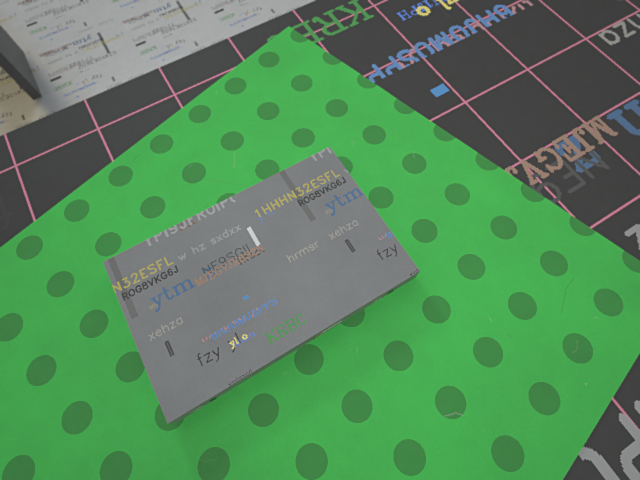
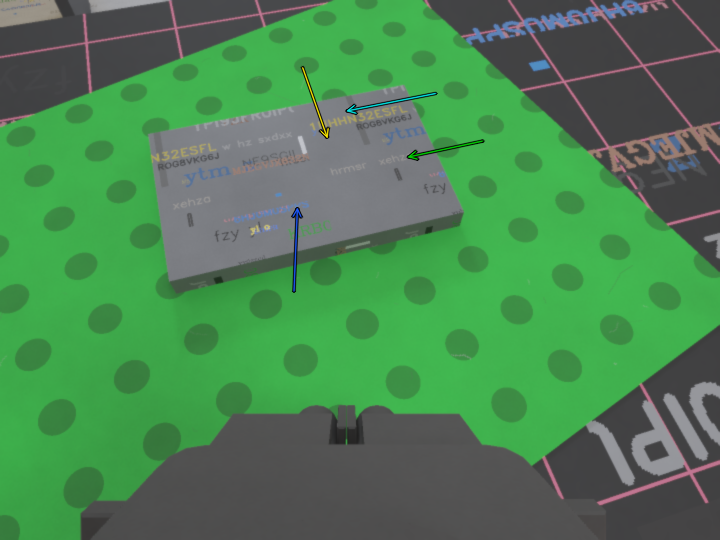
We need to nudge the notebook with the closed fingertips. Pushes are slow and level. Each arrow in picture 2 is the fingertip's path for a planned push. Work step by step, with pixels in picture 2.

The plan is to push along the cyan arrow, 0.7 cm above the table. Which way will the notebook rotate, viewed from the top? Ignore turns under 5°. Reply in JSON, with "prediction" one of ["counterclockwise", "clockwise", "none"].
Center of mass: (301, 179)
Path: (435, 93) to (347, 110)
Looking along the push, its line passes 3.9 cm right of the center of mass.
Pushing on the right turns it counterclockwise.
Answer: {"prediction": "counterclockwise"}
